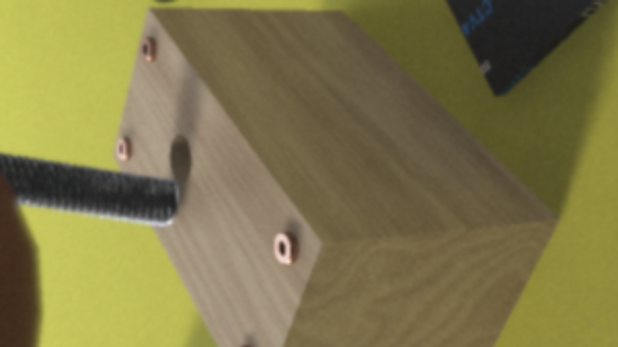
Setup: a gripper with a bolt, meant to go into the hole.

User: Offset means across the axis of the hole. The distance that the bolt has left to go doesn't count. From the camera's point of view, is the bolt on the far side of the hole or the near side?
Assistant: The far side

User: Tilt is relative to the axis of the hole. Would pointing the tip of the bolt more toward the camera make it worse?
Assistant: No

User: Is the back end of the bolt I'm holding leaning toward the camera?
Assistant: Yes.

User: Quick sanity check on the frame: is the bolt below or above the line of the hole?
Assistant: Below

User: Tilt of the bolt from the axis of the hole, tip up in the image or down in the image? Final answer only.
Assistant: Down

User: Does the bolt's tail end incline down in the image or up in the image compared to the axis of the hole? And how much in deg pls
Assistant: 11.3° up
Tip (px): (170, 202)
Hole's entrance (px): (180, 159)
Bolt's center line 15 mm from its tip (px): (88, 190)
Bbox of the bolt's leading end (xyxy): [159, 180, 181, 225]
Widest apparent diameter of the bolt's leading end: 46 px
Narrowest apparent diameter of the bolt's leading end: 21 px
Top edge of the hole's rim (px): (178, 134)
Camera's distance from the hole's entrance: 16.7 cm
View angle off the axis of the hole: 64.0°
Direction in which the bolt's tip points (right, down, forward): [0.88, 0.19, 0.44]

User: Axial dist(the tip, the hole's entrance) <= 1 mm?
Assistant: Yes
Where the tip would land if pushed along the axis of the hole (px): (174, 202)
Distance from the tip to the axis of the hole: 7.8 mm
